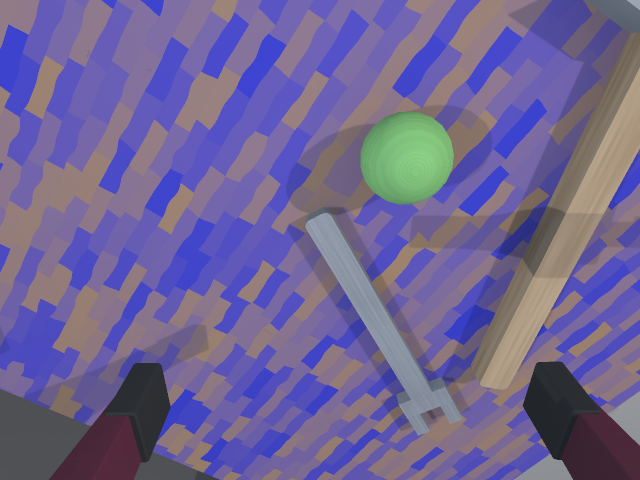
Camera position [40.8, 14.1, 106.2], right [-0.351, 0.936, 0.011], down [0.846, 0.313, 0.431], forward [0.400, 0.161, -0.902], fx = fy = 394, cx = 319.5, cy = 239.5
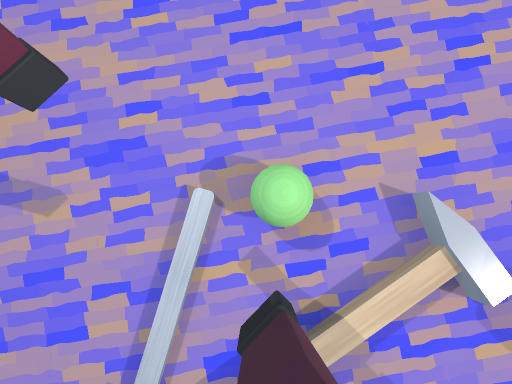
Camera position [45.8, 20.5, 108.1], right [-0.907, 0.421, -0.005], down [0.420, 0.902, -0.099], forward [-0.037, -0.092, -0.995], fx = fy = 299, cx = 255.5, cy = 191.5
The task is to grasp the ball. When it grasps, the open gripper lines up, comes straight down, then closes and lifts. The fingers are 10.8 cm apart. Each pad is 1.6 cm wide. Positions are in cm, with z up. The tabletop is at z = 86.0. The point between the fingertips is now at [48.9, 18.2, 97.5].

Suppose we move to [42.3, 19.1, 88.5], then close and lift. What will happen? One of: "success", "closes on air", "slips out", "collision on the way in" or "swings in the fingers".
success
